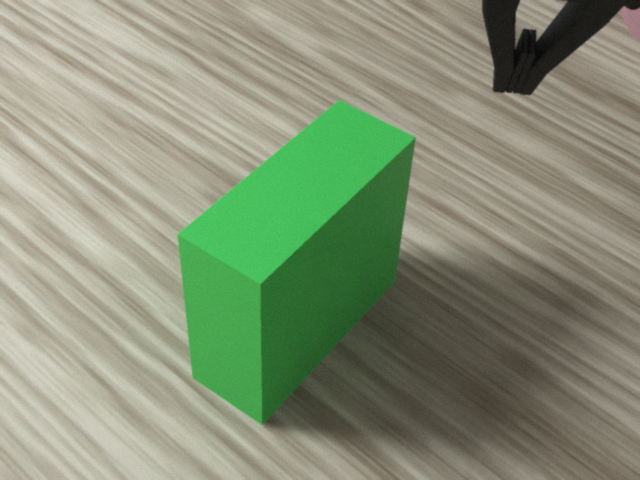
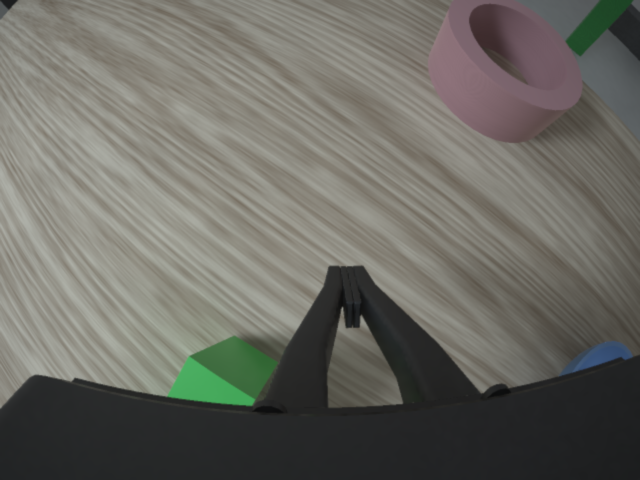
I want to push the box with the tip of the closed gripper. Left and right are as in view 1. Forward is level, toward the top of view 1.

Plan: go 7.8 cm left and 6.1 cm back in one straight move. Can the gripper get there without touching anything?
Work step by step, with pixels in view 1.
Path of the gripper's tip: [512, 81] to [275, 201]
Height above the table: 5.8 cm to 5.8 cm
After 4.5 cm, a finger hits the box at [391, 126].
Answer: No
